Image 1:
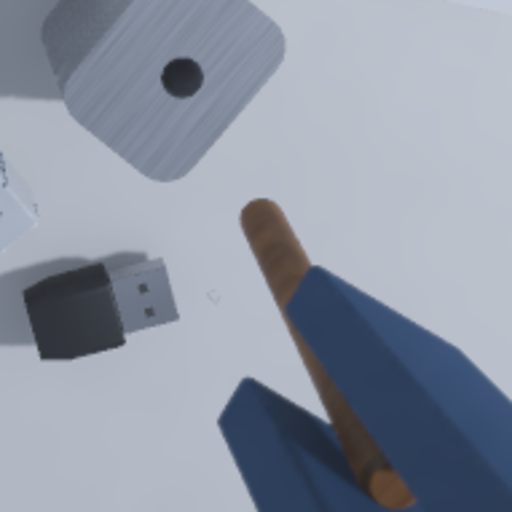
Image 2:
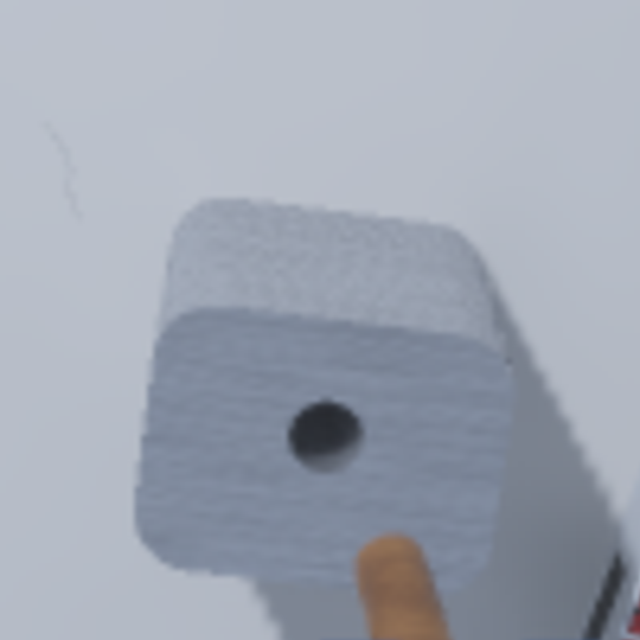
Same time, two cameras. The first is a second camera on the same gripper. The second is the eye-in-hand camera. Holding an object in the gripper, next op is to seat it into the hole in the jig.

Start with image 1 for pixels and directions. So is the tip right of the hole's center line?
yes
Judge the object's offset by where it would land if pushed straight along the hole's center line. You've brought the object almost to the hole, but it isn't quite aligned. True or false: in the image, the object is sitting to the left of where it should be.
False
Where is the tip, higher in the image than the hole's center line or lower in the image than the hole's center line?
lower
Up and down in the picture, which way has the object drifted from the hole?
Down
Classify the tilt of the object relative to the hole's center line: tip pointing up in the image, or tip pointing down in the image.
up
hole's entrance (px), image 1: (182, 77)
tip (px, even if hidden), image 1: (260, 216)
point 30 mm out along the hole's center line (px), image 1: (225, 135)
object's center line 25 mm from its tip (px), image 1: (311, 317)
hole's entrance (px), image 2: (326, 437)
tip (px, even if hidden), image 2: (390, 565)
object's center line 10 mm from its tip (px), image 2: (403, 613)
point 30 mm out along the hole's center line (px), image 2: (330, 548)
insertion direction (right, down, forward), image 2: [-0.06, -0.24, 0.97]
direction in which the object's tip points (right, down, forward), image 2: [-0.13, -0.24, 0.96]
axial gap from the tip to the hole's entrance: 45.1 mm
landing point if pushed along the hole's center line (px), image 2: (373, 395)
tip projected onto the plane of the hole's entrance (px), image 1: (188, 112)
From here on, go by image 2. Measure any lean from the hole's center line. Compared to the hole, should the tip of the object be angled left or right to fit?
Right.
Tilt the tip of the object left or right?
Right
